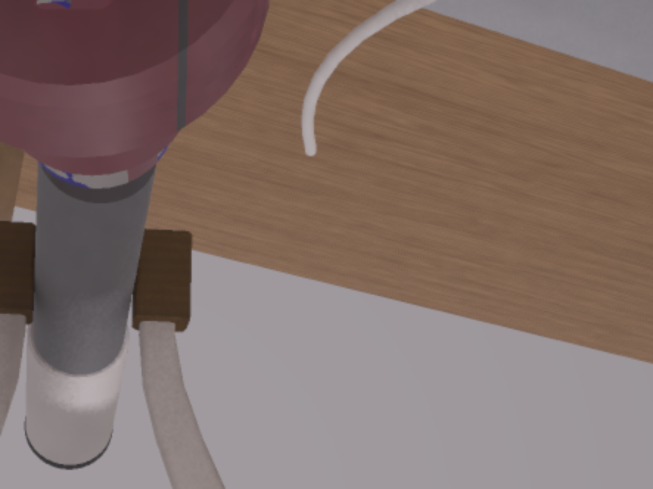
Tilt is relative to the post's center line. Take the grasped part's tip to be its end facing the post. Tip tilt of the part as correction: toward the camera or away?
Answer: As correction, the tip should be tilted 11° toward the camera.
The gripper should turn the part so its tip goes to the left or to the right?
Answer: So the tip goes to the left.
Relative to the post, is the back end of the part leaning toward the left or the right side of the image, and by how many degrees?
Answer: Toward the left side, 6 degrees
